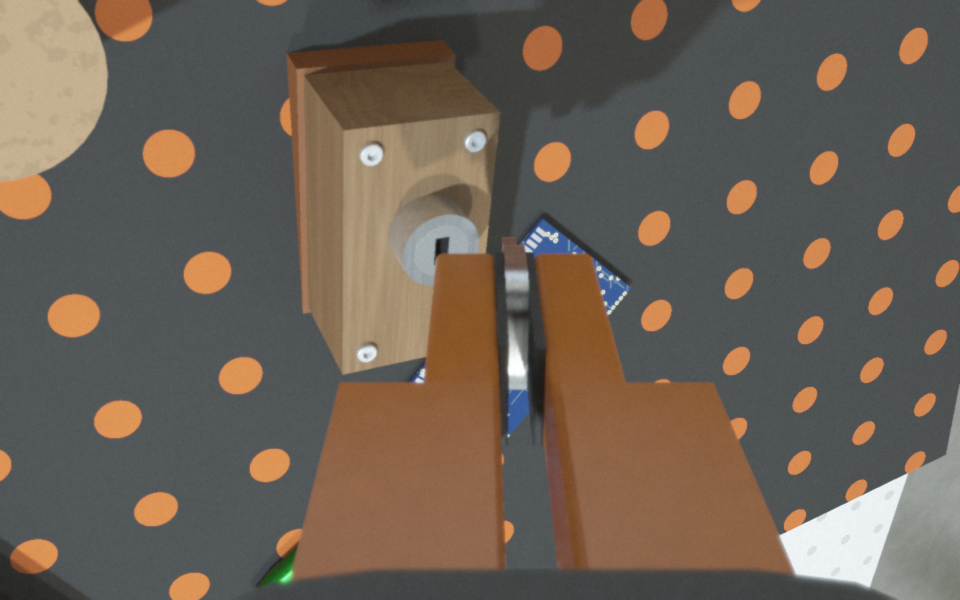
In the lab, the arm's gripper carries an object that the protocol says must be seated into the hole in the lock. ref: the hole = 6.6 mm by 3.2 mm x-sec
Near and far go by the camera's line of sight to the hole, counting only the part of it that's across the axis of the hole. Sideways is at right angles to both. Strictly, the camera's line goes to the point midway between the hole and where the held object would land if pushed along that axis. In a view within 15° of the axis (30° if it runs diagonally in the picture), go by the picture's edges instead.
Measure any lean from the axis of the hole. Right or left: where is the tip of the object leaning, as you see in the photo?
right
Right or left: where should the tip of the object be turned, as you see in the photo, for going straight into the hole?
left
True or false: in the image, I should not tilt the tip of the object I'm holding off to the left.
False
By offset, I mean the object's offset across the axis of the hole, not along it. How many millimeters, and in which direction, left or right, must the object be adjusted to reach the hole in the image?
12.4 mm, left
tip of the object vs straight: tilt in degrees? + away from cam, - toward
+24°
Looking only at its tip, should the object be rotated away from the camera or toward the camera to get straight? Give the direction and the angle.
Toward the camera, 24°
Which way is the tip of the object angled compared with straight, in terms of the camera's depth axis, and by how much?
Away from the camera, 24°
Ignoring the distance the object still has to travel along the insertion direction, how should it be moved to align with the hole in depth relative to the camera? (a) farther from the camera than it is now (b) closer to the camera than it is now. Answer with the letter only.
b
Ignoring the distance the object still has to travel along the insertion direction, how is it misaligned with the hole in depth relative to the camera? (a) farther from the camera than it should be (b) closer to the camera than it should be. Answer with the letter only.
a
